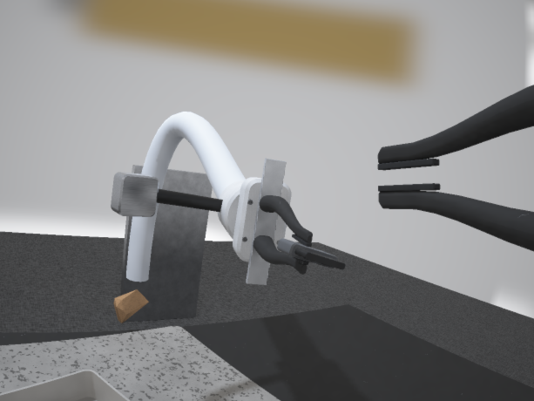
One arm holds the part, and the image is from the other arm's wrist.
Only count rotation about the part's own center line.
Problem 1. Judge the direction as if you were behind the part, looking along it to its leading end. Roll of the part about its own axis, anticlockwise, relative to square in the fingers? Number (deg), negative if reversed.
+12.8
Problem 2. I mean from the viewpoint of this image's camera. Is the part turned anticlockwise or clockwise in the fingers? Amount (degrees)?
12.8 deg clockwise
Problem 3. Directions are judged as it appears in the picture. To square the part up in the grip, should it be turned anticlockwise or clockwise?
Anticlockwise
